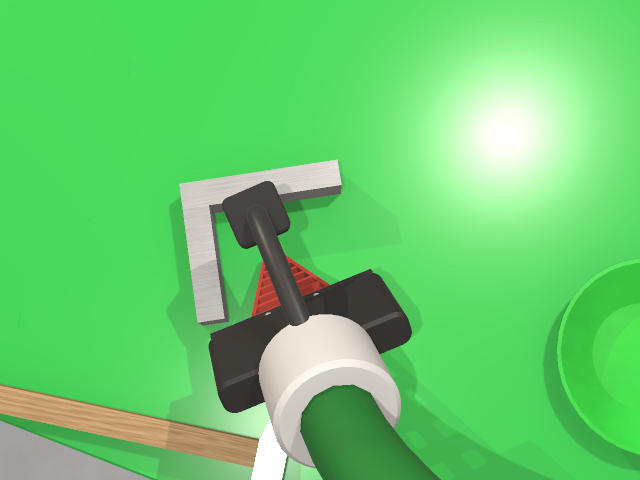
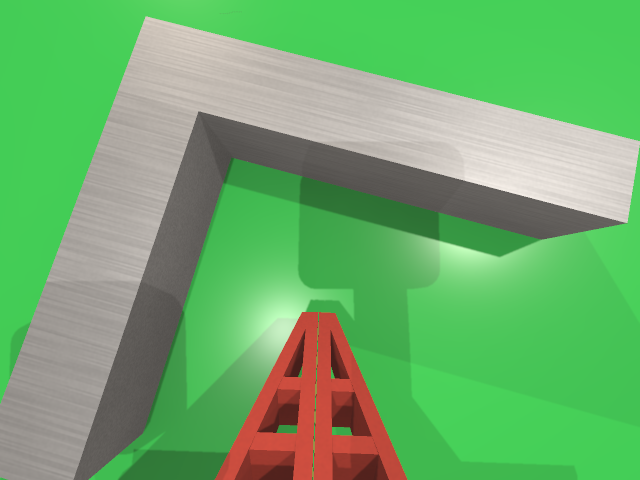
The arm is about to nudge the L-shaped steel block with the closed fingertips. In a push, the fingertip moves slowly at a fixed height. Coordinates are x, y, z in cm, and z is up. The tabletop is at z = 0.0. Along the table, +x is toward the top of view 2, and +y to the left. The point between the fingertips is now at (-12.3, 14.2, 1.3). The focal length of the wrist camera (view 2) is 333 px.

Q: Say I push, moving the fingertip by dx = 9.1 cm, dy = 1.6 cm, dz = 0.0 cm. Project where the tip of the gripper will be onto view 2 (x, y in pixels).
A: (265, 15)

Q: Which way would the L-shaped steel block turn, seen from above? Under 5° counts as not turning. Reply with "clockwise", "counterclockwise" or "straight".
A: counterclockwise

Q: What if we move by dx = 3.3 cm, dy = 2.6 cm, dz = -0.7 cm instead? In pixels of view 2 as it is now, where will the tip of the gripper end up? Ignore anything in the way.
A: (232, 208)

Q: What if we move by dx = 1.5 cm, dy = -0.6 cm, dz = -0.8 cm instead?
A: (339, 269)

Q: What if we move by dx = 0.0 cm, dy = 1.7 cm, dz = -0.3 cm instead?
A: (255, 325)

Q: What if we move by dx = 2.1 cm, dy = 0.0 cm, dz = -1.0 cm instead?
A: (318, 249)
